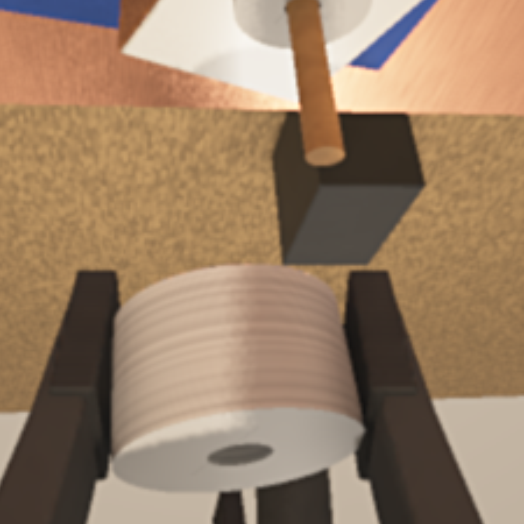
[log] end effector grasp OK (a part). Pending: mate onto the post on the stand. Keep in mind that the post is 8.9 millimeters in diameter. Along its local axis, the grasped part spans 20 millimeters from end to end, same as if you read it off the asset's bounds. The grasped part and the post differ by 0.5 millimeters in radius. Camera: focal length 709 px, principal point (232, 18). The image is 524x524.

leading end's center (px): (226, 318)
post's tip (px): (324, 156)
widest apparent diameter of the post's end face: 39 px
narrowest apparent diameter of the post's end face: 18 px
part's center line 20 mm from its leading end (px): (239, 451)
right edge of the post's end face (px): (344, 154)
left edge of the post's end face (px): (305, 158)
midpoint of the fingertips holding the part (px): (232, 314)
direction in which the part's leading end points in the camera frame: [-0.11, -0.68, 0.72]
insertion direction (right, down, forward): [-0.05, -0.77, 0.63]
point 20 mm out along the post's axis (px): (337, 240)
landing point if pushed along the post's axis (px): (217, 111)
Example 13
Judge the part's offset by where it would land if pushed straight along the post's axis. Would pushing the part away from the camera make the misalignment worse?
No
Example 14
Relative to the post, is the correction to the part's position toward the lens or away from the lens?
Away from the lens
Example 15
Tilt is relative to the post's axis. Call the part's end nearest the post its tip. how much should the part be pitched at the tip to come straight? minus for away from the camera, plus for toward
+7°
